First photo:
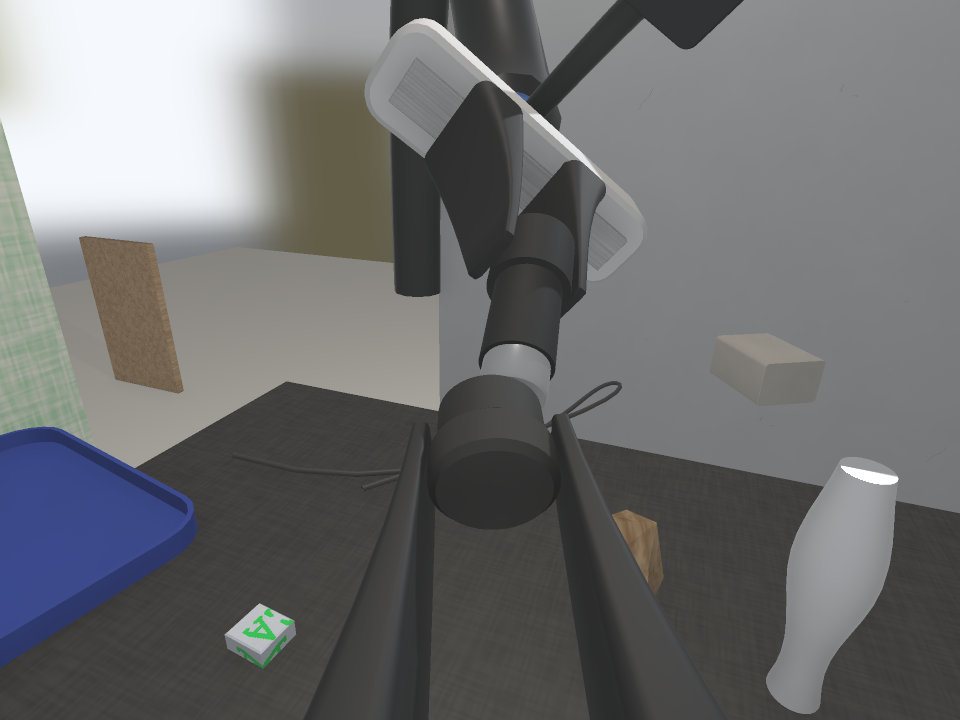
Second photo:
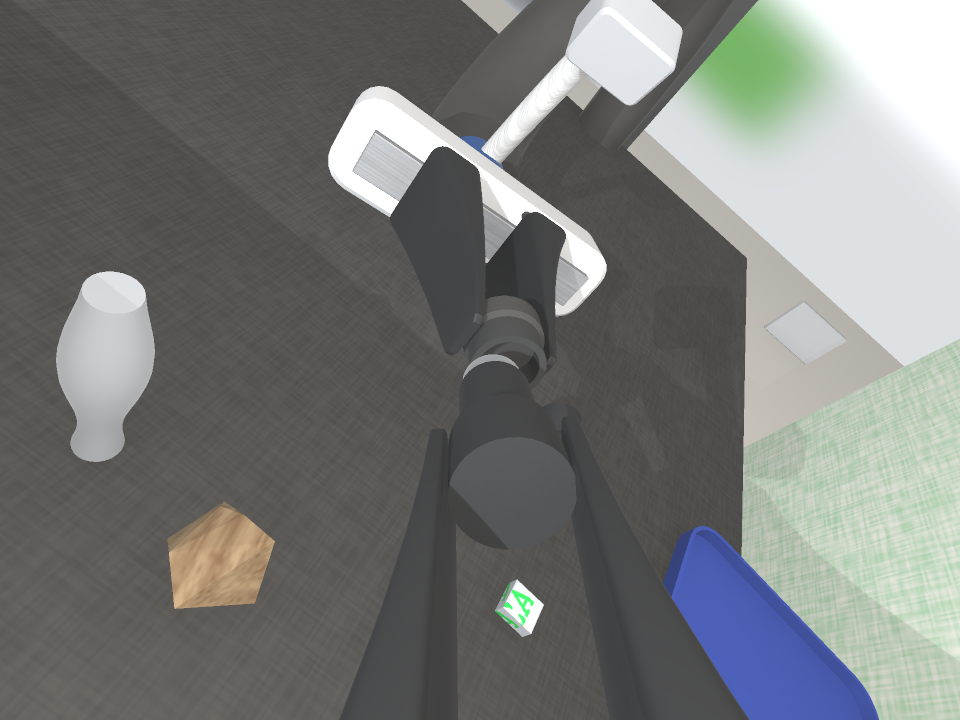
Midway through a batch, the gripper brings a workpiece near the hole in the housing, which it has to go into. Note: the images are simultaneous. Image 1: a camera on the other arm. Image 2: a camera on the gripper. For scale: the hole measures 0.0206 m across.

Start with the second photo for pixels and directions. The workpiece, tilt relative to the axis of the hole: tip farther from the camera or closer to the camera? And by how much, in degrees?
Farther, 18°

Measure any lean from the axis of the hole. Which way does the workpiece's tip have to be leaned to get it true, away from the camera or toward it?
Toward

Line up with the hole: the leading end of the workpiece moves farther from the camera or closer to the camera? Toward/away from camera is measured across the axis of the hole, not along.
Farther

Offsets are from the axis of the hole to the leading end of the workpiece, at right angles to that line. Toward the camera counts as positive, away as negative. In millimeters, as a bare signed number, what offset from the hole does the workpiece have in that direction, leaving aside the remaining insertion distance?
3

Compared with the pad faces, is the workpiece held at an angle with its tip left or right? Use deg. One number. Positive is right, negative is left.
-2
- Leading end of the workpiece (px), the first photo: [511, 397]
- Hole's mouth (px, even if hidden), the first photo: [490, 415]
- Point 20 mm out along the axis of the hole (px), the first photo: [487, 366]
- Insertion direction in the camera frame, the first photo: [0.03, 0.59, -0.81]
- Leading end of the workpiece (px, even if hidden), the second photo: [492, 381]
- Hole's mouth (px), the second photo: [508, 367]
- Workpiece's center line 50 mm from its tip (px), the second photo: [507, 463]
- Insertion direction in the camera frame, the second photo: [-0.07, -0.60, 0.80]
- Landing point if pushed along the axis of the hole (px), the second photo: [489, 364]
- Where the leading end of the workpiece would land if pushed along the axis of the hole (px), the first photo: [514, 420]
